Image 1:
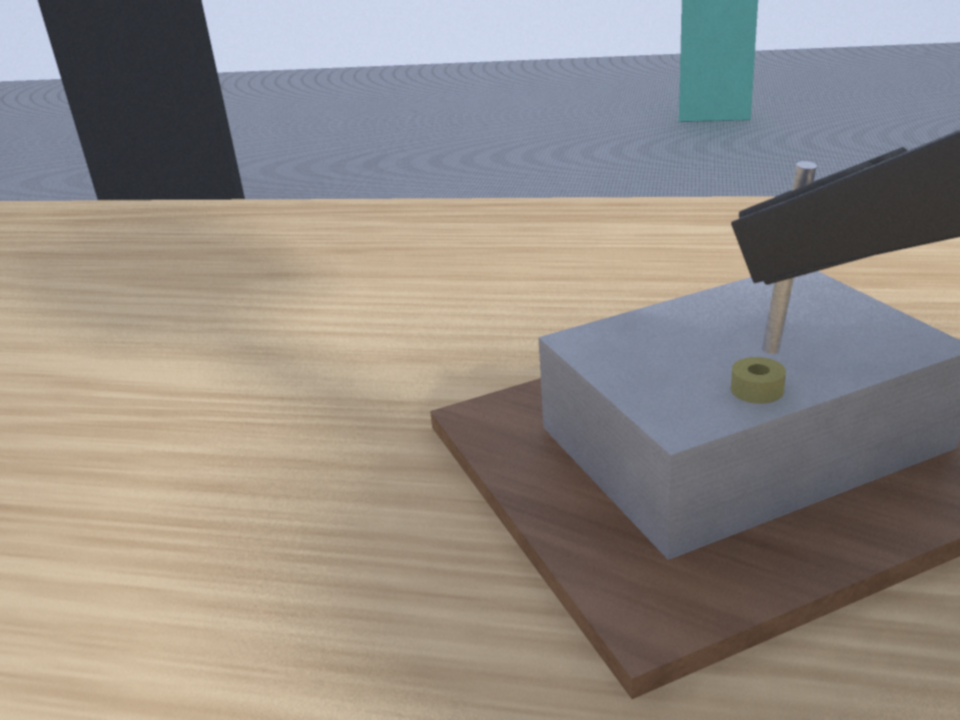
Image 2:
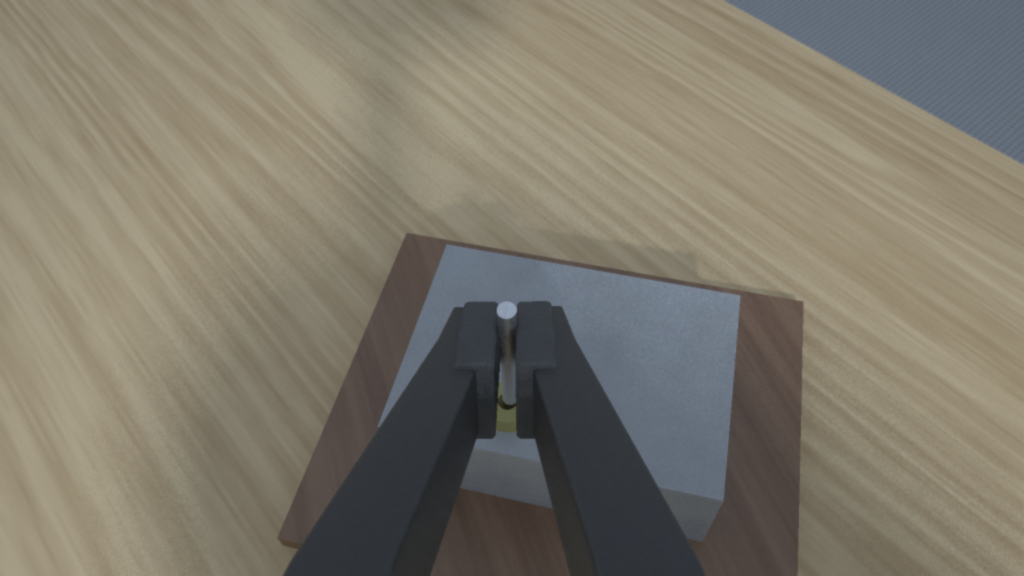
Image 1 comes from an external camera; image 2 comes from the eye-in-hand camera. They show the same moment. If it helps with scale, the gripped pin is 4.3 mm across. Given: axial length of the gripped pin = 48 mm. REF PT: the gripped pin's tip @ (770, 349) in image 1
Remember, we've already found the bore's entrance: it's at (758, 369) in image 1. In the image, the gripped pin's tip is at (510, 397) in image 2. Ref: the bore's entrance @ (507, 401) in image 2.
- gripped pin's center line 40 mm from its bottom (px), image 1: (799, 200)
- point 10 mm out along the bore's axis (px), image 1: (761, 334)
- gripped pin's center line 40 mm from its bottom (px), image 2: (507, 328)
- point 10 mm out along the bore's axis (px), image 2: (506, 383)
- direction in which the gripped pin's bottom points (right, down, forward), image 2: [0.01, 0.51, 0.86]
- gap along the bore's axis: 6.4 mm
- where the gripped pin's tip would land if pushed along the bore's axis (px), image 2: (510, 408)
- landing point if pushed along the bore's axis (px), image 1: (768, 371)
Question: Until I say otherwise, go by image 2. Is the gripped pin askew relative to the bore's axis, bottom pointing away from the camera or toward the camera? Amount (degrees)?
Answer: away, 6°
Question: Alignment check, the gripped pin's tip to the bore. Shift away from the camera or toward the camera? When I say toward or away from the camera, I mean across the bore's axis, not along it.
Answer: away
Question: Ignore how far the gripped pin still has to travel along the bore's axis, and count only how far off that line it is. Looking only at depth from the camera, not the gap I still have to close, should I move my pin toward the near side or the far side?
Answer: Toward the far side.
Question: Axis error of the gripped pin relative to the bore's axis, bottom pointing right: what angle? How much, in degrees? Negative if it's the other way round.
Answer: 0
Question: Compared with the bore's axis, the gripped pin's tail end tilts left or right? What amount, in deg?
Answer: 0°
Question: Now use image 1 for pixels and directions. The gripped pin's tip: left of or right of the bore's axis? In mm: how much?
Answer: right, 2.4 mm
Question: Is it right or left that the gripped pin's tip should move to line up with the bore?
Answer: left
